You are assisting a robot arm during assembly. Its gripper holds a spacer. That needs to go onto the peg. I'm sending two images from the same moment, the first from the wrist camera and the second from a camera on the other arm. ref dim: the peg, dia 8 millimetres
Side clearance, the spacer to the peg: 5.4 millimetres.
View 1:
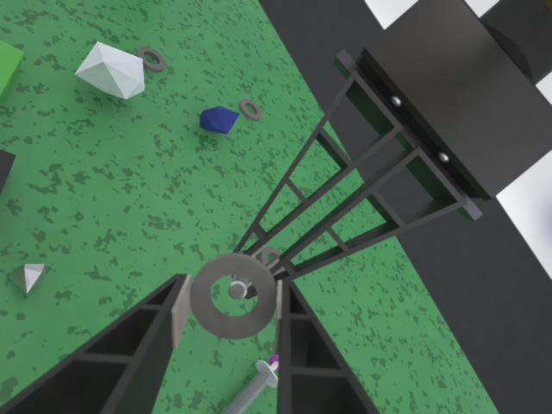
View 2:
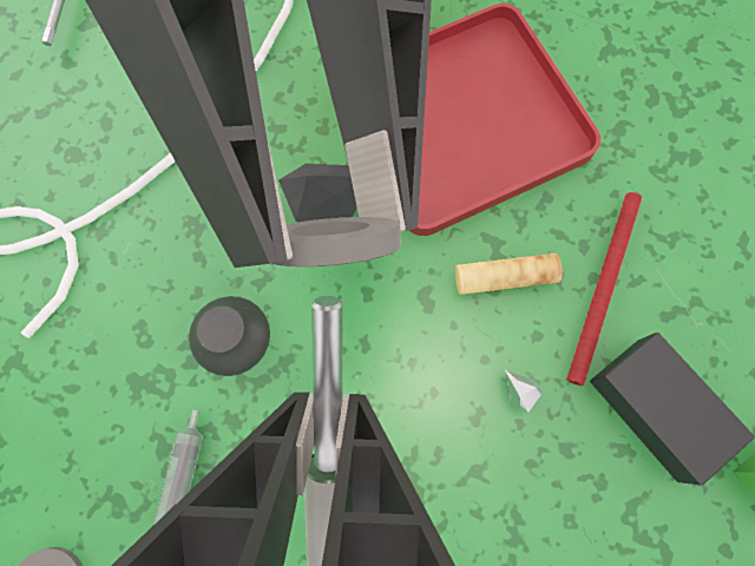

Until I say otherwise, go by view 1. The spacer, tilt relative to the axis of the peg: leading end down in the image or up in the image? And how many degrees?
up, 10°

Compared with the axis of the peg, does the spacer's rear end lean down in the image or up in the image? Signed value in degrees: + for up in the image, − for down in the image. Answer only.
-10

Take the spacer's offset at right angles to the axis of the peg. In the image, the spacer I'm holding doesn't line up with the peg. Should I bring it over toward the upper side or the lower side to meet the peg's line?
lower

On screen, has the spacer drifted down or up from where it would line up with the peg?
Up

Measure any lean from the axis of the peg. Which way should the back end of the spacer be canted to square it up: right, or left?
It should be canted right.

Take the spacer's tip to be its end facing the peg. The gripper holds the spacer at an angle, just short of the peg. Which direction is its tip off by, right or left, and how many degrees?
Right, 3 degrees

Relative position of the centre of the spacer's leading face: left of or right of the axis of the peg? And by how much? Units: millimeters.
left, 0.2 mm
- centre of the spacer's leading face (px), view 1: (234, 293)
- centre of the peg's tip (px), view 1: (237, 290)
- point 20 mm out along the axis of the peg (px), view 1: (234, 301)
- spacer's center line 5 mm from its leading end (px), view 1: (233, 298)
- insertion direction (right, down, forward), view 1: [-0.03, 0.00, 1.00]
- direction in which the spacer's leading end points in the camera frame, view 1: [0.02, -0.17, 0.98]
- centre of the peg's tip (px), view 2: (327, 300)
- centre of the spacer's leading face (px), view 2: (331, 250)
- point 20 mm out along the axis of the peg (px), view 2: (326, 224)
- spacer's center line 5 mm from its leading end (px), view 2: (330, 230)
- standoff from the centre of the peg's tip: 13.7 mm
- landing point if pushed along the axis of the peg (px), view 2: (332, 302)
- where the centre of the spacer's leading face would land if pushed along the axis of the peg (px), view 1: (236, 286)
